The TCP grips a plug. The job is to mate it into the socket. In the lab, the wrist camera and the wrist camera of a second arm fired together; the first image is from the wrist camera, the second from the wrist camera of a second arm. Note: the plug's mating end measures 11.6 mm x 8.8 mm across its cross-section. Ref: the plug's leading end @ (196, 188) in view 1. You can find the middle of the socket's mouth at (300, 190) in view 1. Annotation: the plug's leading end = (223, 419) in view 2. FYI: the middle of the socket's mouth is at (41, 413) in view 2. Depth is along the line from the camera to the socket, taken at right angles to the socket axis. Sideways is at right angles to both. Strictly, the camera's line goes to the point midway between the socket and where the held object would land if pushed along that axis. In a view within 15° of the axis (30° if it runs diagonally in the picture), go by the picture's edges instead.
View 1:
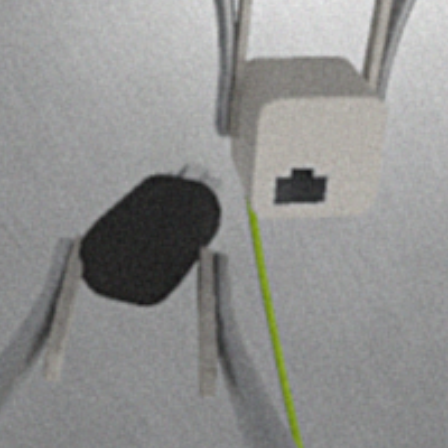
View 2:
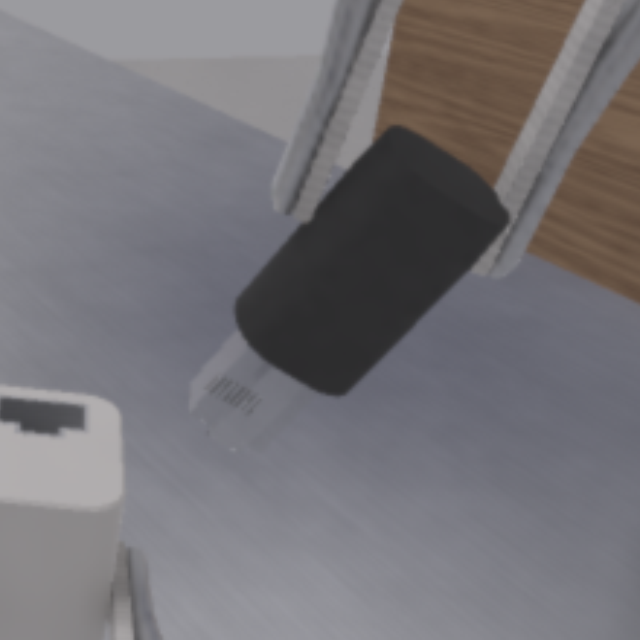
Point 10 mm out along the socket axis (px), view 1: (313, 214)
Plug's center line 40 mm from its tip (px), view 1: (137, 252)
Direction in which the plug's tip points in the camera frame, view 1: [0.29, -0.11, 0.95]
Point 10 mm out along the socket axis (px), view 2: (48, 348)
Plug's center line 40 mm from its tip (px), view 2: (416, 210)
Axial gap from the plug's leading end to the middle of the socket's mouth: 4 mm
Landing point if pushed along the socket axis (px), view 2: (219, 445)
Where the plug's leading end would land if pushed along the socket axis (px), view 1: (193, 178)
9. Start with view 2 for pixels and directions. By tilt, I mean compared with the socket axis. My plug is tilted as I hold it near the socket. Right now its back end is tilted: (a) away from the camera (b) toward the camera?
b
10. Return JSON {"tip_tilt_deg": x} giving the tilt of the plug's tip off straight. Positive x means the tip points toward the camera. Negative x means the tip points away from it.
{"tip_tilt_deg": -11}
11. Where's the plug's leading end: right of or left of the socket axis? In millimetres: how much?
Right, 25 mm
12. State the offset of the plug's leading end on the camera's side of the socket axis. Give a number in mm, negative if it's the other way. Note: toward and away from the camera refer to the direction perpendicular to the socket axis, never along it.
+1
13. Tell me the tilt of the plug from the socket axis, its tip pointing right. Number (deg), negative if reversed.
-26
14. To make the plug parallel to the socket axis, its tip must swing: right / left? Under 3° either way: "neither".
Right
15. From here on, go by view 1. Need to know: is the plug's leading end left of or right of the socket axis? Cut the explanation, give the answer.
Left
